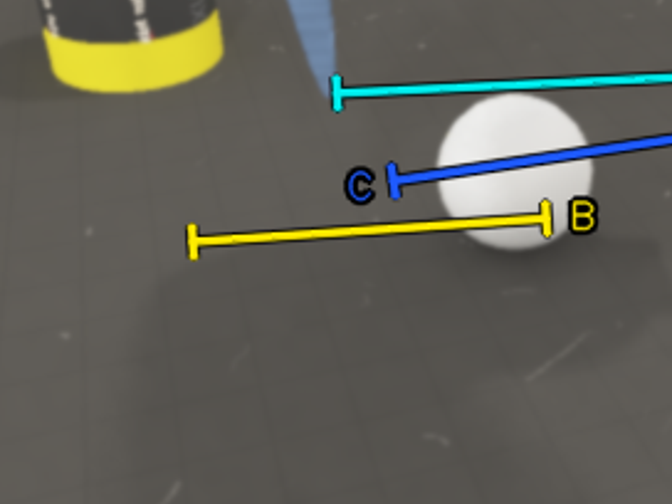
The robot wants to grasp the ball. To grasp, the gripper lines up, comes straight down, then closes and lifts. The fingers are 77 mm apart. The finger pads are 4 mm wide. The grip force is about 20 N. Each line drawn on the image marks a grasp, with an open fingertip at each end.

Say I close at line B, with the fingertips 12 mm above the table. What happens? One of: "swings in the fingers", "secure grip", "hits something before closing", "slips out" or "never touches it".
hits something before closing
